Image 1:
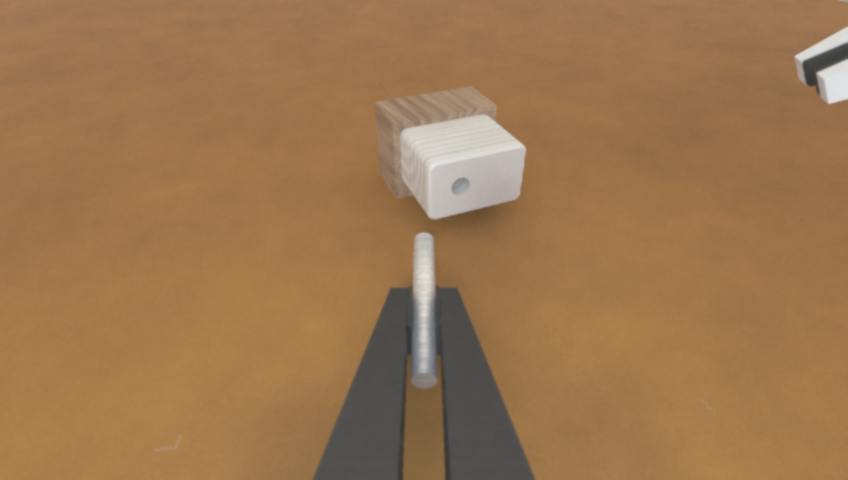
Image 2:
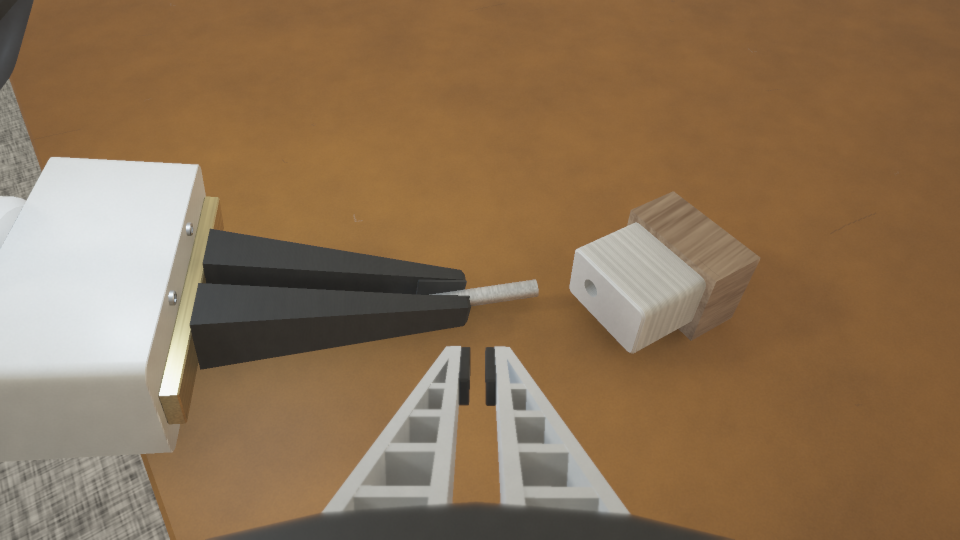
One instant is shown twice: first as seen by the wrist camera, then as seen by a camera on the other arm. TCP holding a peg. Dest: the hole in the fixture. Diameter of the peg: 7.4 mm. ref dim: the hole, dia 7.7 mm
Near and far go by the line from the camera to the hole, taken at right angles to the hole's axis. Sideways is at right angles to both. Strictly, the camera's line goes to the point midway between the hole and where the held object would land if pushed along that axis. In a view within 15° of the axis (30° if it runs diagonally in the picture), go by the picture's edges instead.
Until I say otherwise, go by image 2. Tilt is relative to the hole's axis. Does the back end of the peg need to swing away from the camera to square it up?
No

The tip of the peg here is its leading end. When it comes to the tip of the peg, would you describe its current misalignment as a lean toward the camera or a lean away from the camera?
Toward

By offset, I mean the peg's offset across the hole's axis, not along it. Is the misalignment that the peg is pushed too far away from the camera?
Yes

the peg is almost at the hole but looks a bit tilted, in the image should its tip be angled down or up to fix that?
its tip should be angled up.

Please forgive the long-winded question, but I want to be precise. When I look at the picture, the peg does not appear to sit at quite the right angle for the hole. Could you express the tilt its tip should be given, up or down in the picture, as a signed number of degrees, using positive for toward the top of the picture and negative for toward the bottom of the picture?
+16.8°

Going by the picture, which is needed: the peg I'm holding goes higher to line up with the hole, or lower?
lower

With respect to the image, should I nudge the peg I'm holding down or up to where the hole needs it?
down
